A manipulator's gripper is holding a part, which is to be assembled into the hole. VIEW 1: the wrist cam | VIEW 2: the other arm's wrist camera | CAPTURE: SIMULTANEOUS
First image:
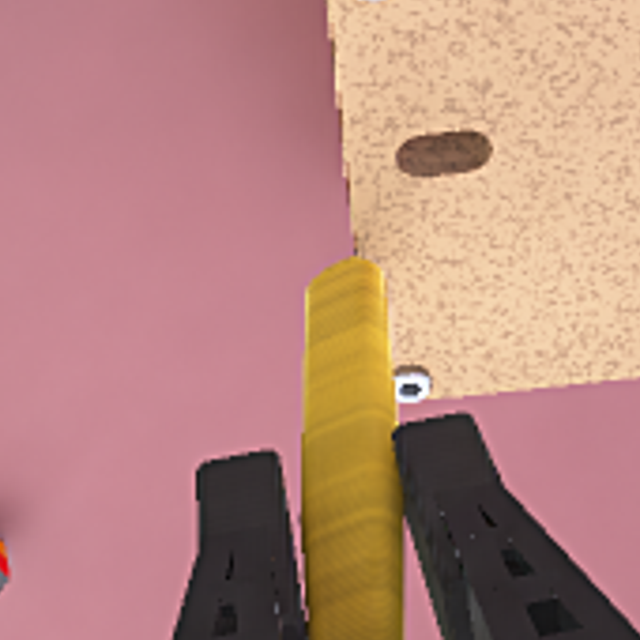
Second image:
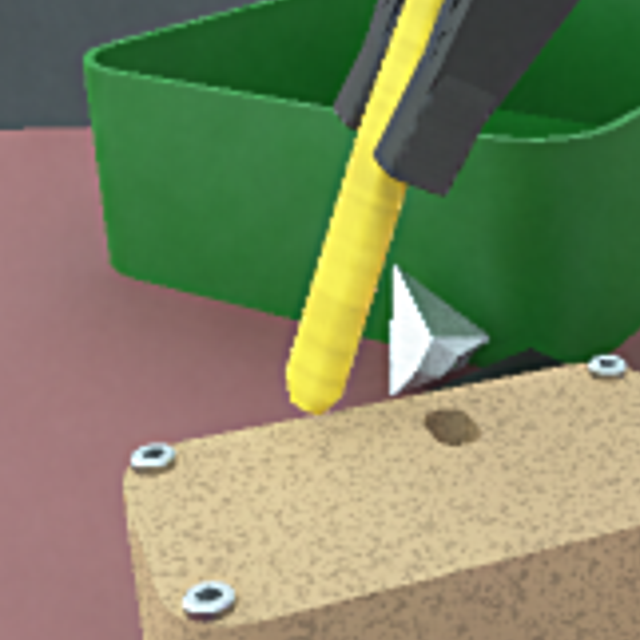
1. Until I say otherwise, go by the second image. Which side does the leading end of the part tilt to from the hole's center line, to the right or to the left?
Left
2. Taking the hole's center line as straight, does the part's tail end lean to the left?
No
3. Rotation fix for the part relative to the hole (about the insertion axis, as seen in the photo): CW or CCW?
CW
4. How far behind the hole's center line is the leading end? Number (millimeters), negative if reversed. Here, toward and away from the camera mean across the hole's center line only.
9
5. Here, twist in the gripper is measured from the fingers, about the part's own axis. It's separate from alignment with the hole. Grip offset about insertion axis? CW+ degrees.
-19°
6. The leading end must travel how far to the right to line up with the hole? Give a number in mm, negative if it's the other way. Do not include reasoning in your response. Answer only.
23
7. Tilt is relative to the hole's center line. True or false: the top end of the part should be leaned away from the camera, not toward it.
False
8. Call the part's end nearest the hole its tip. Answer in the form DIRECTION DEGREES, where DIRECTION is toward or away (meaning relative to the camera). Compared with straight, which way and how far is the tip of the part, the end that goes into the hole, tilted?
toward 9
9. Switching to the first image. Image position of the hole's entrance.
[443, 154]
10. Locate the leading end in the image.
[344, 273]
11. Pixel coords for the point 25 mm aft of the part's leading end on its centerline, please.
[348, 383]
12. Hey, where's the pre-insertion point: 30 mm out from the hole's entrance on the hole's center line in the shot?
[487, 354]
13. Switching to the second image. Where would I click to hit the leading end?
[307, 405]
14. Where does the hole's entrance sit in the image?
[452, 426]
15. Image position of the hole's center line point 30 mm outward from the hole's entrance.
[446, 252]
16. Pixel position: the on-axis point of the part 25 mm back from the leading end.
[351, 262]
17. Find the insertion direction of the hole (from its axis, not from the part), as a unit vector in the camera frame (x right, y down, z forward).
[-0.02, 0.91, 0.41]
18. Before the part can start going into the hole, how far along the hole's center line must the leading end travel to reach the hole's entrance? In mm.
1 mm
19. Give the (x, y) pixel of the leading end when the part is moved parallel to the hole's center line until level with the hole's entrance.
[307, 410]
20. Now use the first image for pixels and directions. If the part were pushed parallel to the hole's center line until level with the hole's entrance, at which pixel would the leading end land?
[344, 267]
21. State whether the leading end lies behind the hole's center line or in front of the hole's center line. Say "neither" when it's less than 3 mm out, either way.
Behind
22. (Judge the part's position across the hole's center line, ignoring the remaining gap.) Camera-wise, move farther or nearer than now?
Nearer
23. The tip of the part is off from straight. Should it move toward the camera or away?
toward
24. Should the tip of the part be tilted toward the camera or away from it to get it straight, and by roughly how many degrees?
Toward the camera, 21°
